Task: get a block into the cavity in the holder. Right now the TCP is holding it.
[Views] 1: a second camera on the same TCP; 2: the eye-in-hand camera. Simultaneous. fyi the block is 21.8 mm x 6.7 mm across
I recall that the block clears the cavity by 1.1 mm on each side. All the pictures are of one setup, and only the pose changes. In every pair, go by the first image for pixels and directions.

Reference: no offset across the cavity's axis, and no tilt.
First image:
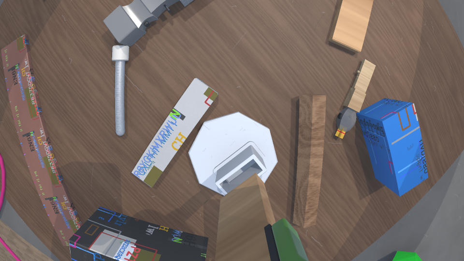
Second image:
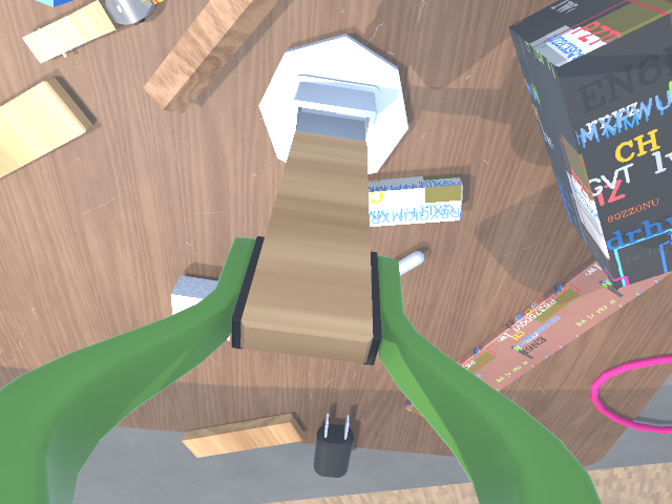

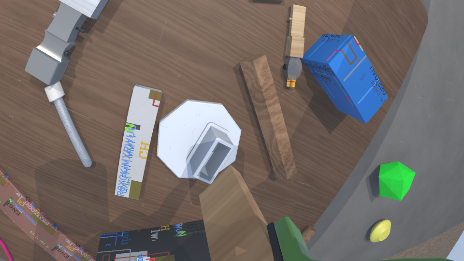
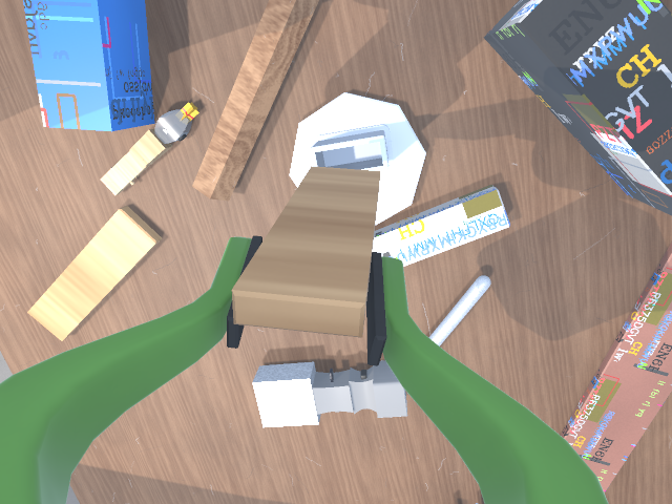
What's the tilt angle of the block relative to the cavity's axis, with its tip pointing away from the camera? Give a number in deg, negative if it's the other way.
+4.8

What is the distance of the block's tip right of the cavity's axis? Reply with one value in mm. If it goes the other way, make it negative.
-2
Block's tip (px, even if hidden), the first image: [219, 183]
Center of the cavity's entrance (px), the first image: [213, 162]

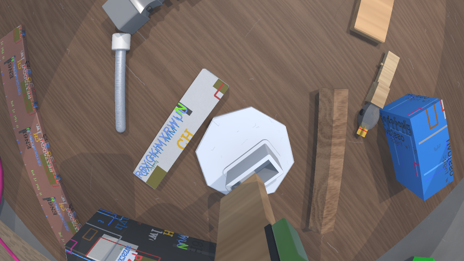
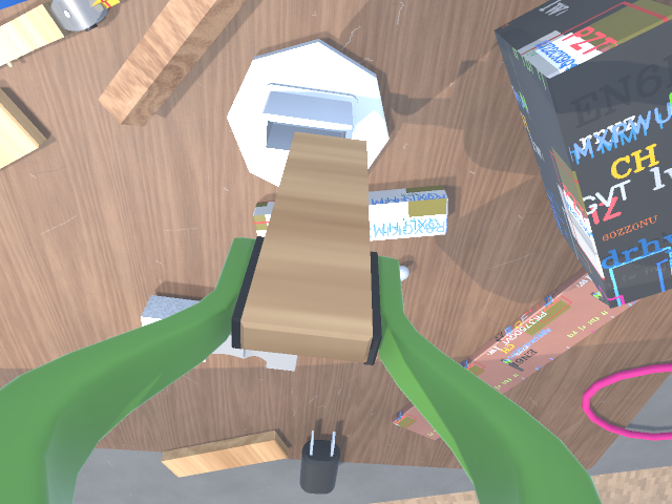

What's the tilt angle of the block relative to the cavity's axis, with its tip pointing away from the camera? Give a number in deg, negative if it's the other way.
+0.7

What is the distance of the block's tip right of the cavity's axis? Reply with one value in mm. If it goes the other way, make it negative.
-6
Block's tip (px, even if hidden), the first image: [242, 190]
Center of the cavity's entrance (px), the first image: [254, 180]
